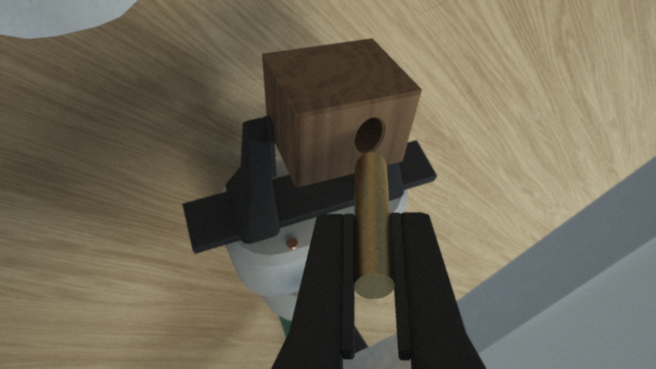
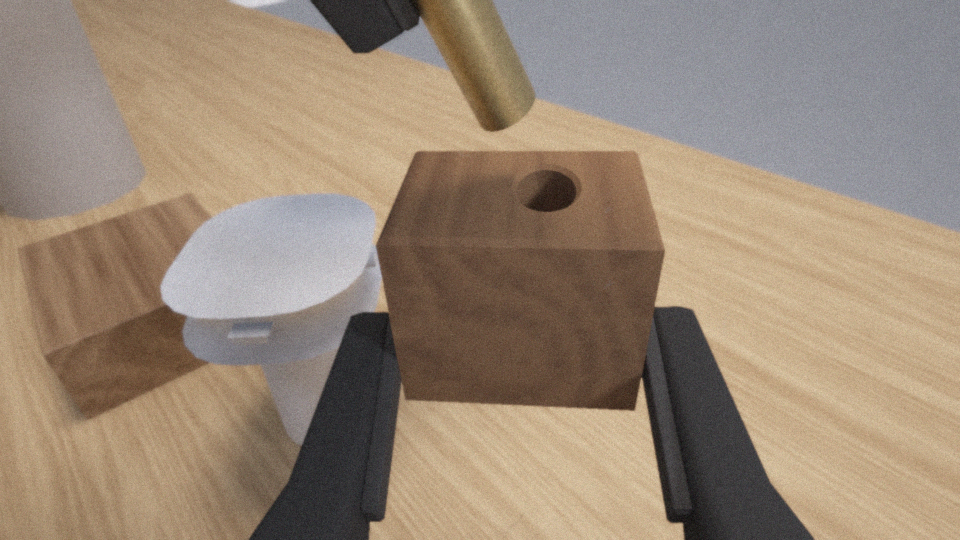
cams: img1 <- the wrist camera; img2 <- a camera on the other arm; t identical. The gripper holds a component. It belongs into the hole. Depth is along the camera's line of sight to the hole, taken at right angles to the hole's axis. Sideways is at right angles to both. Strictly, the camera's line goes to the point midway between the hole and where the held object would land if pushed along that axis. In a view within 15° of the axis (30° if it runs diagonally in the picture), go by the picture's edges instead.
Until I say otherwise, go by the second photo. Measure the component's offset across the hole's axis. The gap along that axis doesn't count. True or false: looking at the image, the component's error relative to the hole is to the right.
False
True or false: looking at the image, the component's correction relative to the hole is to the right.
True
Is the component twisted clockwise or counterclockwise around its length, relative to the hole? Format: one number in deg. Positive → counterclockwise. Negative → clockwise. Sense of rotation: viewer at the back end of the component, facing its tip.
4.5
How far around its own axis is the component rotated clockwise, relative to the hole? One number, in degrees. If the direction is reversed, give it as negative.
-4.5
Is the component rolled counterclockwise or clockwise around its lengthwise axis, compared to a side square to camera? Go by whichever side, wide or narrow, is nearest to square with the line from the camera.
Clockwise
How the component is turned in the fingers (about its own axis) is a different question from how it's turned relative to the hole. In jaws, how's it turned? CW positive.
+5.5°
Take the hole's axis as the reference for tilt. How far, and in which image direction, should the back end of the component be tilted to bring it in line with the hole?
24.5° to the right
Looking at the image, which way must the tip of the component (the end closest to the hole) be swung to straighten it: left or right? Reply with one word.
left
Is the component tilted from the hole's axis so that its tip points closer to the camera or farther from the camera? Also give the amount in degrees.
Farther, 3.5°
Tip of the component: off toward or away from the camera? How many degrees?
Away, 3.5°
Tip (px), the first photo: [370, 168]
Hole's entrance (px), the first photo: [369, 137]
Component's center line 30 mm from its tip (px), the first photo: [373, 279]
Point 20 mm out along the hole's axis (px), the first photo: [405, 188]
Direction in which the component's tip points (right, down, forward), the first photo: [0.05, -0.77, 0.63]
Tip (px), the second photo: [506, 107]
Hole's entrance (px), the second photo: [546, 186]
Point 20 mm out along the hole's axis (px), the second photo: [550, 36]
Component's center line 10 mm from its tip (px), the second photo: [470, 35]
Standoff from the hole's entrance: 11 mm
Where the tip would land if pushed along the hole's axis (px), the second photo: [508, 185]
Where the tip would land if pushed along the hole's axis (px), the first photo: [352, 140]
